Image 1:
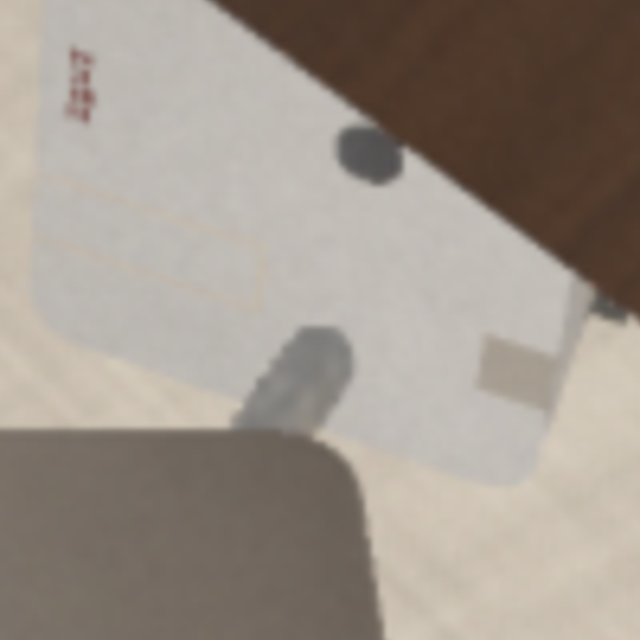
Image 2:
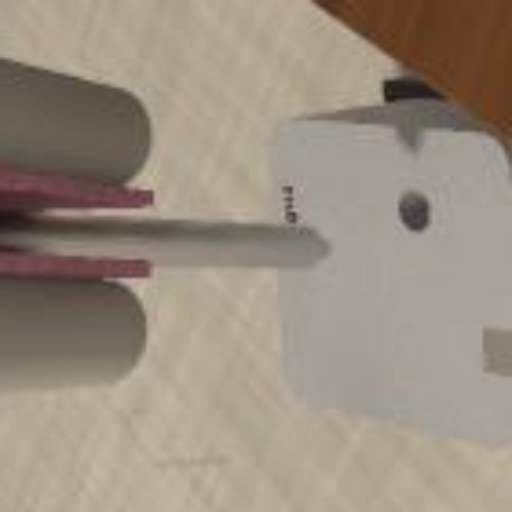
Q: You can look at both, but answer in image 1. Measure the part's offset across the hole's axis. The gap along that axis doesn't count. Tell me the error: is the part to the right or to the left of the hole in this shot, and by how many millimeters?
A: To the right, 2.6 millimeters
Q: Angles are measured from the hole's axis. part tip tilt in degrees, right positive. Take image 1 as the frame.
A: 5.5
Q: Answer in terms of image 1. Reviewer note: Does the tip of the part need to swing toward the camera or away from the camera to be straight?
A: The tip needs to swing 11.7° toward the camera.
